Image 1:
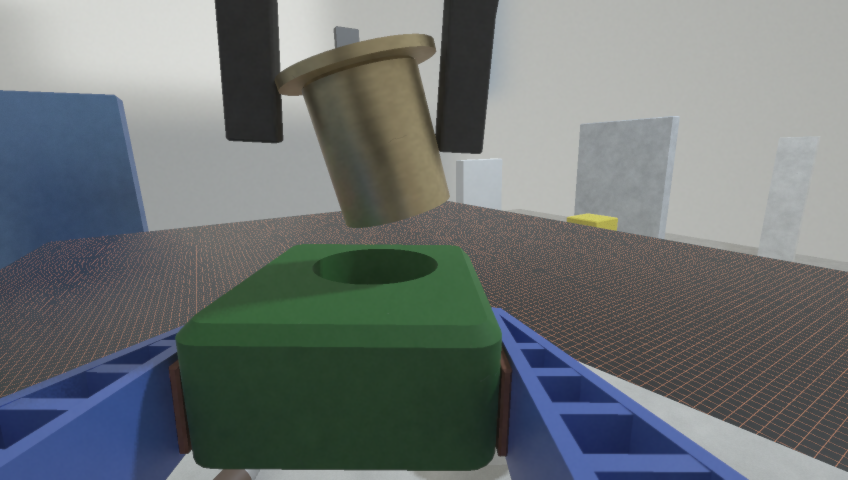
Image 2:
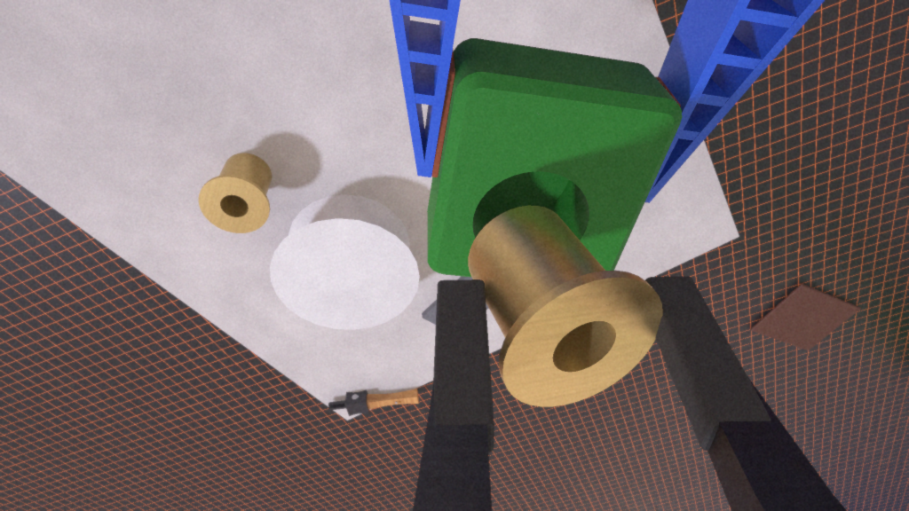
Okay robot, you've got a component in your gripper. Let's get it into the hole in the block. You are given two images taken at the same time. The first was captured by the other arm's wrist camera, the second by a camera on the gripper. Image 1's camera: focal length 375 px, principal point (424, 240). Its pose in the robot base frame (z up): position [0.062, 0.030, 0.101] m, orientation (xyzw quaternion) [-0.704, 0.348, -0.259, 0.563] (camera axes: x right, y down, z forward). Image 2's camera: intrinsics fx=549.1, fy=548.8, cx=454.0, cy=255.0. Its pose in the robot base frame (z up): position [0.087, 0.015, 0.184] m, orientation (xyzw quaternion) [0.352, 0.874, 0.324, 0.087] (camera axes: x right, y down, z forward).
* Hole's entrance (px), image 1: (376, 263)
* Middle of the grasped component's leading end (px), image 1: (397, 208)
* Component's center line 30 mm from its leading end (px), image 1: (356, 66)
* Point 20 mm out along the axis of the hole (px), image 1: (374, 176)
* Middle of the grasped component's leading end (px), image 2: (518, 251)
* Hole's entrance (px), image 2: (530, 222)
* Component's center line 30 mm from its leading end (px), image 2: (582, 344)
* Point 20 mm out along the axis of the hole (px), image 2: (544, 276)
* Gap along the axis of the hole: 13 mm
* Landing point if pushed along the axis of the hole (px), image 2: (511, 217)
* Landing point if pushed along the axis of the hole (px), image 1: (398, 264)
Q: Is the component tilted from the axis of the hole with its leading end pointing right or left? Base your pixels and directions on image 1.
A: Right
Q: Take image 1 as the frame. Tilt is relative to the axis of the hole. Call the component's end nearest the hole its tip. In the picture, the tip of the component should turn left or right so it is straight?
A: left
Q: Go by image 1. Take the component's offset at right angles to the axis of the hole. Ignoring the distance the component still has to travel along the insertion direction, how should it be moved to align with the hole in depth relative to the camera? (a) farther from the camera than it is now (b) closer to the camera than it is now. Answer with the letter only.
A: a
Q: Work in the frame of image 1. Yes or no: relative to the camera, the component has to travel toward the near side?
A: No
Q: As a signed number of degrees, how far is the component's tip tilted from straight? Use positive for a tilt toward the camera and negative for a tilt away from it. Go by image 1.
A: -2.8°
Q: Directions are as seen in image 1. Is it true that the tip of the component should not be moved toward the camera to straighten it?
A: No
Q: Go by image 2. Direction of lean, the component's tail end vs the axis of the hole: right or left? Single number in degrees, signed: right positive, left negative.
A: 15.6
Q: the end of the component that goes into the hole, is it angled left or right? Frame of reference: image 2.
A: left
